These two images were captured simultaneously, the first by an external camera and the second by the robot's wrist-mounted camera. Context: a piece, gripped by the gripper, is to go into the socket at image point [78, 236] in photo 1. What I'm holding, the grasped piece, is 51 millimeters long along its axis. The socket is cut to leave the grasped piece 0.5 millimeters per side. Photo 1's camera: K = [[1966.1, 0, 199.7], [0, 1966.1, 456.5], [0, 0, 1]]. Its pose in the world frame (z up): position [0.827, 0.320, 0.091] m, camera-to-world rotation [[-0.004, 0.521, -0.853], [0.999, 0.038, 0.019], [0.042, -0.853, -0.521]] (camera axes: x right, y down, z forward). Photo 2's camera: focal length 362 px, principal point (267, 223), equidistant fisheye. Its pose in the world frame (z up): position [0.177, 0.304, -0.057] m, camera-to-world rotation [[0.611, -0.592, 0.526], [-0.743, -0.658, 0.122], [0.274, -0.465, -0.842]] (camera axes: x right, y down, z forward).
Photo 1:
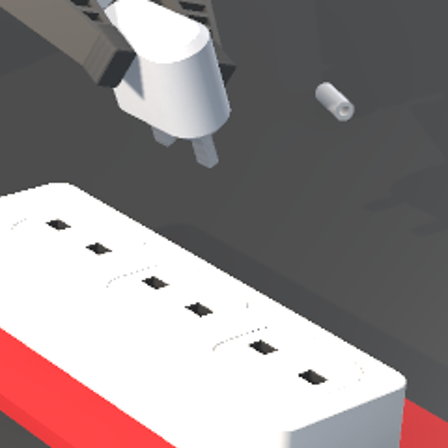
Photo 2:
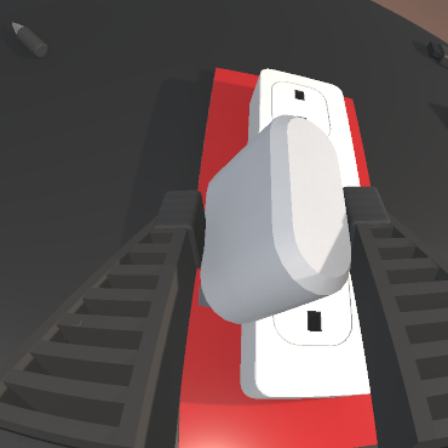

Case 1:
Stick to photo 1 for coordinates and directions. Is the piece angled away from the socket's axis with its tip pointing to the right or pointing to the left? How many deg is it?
Right, 16°
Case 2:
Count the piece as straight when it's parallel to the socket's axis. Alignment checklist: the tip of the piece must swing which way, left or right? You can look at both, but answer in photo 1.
left
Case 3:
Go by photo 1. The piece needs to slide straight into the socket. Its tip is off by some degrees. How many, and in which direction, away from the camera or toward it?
14 degrees, away from the camera.
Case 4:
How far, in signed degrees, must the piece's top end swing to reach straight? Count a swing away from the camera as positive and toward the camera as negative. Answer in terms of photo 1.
+14°
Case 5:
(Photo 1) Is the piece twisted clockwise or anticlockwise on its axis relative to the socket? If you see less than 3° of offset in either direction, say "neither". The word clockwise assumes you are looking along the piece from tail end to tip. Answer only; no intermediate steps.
neither
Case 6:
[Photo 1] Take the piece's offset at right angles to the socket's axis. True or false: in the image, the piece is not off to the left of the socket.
True
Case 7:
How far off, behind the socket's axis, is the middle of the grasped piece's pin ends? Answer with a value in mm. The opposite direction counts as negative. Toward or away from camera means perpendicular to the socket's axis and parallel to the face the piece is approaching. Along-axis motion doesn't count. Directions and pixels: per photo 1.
27.3
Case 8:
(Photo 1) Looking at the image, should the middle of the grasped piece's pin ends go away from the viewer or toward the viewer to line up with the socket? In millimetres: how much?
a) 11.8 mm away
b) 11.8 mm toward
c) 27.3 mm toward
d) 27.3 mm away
c
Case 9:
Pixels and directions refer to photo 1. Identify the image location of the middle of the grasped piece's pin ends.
(187, 152)
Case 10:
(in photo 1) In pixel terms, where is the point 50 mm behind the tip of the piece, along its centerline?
(149, 26)
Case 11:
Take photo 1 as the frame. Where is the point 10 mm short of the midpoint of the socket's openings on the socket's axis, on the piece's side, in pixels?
(78, 208)
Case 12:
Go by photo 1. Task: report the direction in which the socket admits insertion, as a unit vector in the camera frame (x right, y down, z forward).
[-0.04, 0.85, 0.52]
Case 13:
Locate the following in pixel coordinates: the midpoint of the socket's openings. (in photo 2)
(313, 293)
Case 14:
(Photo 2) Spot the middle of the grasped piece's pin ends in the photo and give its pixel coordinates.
(205, 263)
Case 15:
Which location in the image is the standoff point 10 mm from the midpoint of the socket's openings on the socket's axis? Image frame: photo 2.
(323, 285)
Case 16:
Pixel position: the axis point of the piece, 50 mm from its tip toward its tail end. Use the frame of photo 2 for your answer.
(315, 190)
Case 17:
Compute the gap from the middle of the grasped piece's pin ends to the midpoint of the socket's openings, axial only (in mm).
19.2 mm
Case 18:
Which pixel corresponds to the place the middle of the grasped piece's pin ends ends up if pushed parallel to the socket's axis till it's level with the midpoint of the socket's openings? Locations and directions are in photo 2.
(199, 282)
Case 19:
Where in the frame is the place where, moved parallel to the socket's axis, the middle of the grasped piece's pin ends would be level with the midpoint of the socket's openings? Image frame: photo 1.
(184, 205)
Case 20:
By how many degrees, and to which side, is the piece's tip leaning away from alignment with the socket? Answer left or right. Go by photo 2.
21 degrees, left
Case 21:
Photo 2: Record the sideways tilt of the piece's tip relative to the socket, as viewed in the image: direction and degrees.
Left, 21°
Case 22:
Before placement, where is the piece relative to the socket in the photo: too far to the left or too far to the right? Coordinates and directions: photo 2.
It's too far to the left.
